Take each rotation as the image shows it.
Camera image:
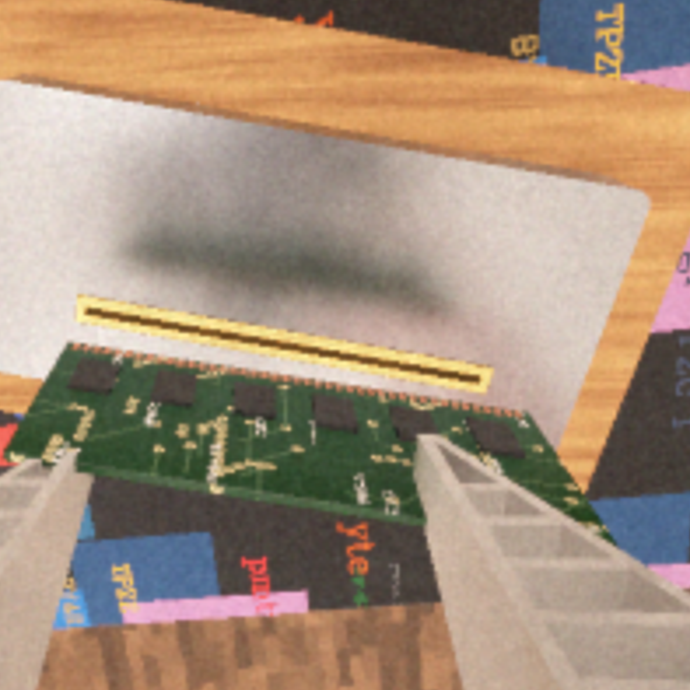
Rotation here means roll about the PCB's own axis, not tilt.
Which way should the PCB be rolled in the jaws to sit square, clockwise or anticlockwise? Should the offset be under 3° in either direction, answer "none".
anticlockwise
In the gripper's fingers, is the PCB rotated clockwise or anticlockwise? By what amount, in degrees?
9.4° clockwise
